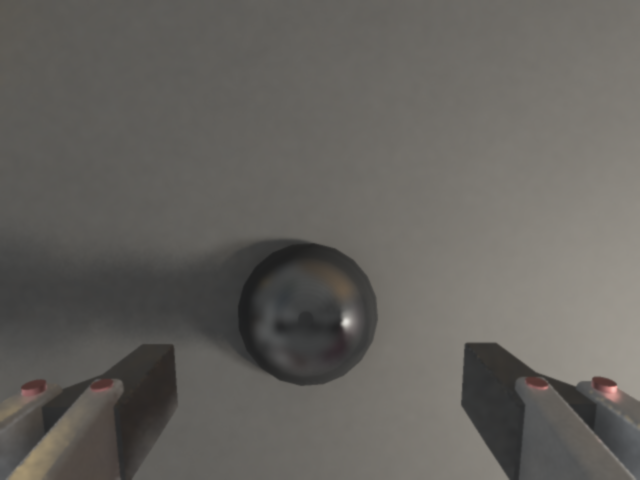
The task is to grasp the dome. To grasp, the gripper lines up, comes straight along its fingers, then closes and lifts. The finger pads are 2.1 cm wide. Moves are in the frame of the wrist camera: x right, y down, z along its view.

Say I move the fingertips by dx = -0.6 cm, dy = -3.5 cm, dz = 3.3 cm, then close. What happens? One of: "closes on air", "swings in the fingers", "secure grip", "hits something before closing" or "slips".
slips

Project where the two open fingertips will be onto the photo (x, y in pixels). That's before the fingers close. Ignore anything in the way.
(192, 255) and (414, 254)

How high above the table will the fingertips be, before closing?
2.3 cm
